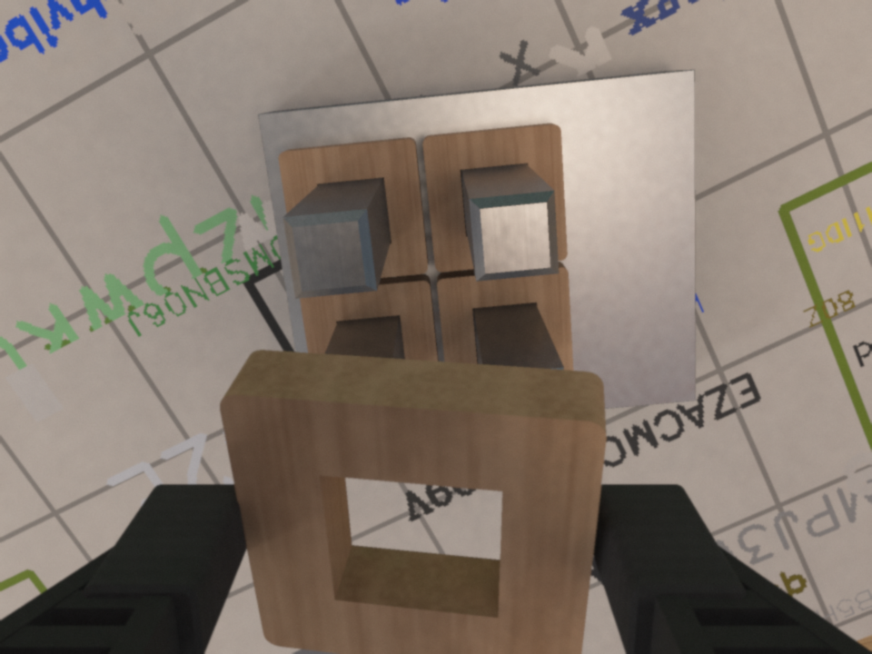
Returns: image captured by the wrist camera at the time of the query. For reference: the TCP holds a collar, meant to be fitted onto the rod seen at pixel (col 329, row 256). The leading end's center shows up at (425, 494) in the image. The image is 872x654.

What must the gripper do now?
Swing the collar's back end 8.4° right and 13.9° up in the image, pivoting on its leading end. Roll it 5.6° counterclockwise, as seen from its back end. Shift the collar 21.1 mm left and 9.6 mm up in the image. Then push it straight on.

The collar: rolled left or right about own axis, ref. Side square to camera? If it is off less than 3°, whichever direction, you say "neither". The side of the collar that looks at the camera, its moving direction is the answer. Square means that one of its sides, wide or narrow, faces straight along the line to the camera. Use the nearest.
left

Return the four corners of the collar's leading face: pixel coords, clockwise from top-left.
(246, 347), (605, 370), (578, 621), (286, 590)

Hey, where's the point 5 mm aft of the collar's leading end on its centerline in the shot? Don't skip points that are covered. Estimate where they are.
(417, 526)

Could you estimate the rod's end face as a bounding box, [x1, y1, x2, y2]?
[292, 221, 365, 291]

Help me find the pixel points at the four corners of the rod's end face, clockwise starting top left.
(292, 227), (357, 221), (365, 285), (301, 291)

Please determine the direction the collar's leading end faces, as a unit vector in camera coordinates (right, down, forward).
[0.15, -0.51, 0.85]

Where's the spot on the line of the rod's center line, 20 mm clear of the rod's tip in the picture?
(315, 279)
